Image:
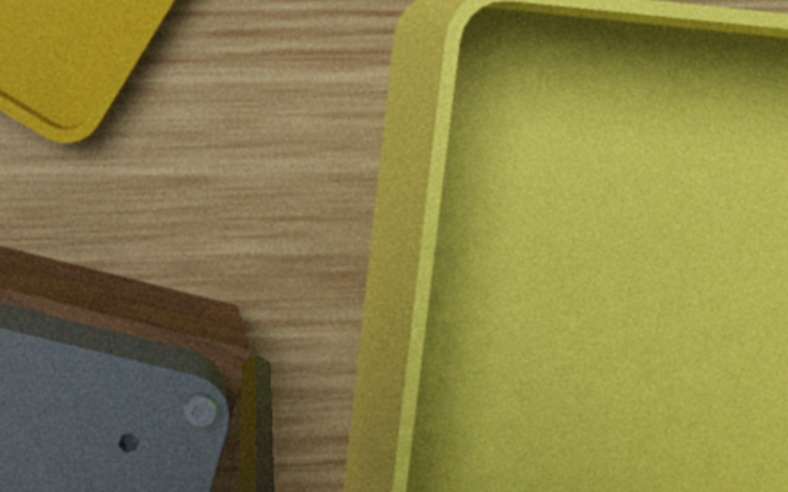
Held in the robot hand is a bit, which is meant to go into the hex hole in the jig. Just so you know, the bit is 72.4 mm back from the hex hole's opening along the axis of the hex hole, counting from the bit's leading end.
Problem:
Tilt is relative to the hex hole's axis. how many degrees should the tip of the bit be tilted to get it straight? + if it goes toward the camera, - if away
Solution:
-5°
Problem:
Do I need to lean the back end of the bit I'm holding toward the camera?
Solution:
Yes.
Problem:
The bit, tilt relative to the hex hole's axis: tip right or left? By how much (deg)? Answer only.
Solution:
5 degrees right
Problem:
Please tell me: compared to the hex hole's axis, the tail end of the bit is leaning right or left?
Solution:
Left
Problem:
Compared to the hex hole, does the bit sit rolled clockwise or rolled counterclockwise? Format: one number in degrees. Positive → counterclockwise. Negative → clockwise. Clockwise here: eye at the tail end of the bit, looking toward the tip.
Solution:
+16
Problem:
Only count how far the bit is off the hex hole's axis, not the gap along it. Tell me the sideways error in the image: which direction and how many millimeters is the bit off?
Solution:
Right, 17 mm
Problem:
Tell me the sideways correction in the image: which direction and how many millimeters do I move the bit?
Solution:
Left, 17 mm
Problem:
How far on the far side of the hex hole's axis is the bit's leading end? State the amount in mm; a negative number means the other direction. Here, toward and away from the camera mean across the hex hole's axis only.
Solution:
-34
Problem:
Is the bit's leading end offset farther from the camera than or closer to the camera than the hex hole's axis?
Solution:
Closer
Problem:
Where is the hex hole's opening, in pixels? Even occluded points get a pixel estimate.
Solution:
[128, 443]
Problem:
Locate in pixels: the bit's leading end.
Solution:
[256, 368]
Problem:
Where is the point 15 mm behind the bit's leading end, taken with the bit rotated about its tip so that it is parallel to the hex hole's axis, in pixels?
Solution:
[269, 415]
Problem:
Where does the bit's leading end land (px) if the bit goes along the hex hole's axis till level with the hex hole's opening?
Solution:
[220, 241]
